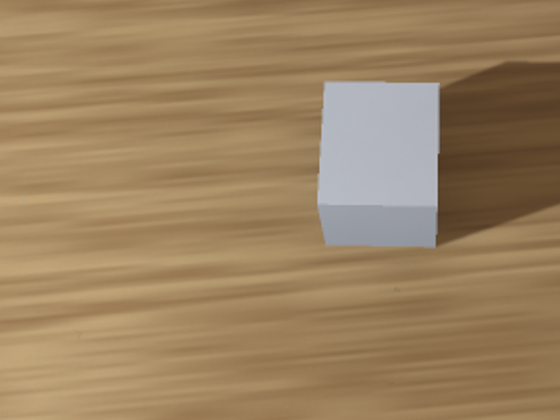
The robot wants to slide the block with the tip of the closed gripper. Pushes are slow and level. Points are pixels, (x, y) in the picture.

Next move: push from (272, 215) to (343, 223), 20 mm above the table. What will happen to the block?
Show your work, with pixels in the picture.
In the picture, it goes mostly right.
The center of mass is at (381, 165).
The push's line passes below the center of mass.
Pushing right, below the center of mass, turns it counterclockwise.
Answer: It slides, and turns counterclockwise by about 25° (seen from above).
